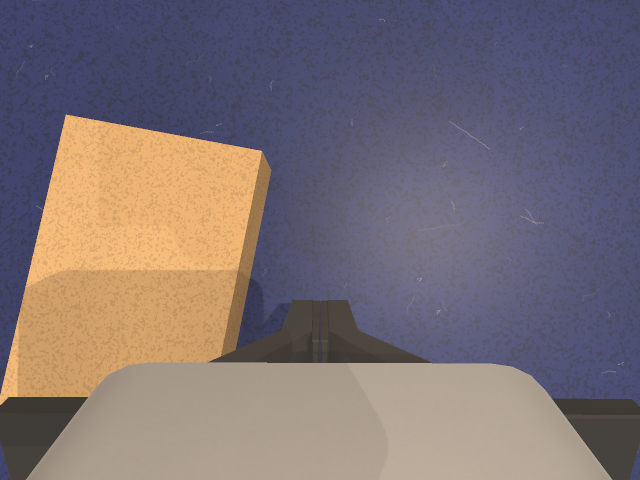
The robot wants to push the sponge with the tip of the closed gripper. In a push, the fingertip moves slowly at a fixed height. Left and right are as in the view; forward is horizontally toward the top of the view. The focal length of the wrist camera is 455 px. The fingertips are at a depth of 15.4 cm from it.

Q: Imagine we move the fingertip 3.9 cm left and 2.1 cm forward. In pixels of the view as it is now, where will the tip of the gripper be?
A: (207, 254)

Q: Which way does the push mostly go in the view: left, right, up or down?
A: left

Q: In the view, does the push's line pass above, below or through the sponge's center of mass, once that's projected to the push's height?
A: Above it

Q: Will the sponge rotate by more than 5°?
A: Yes
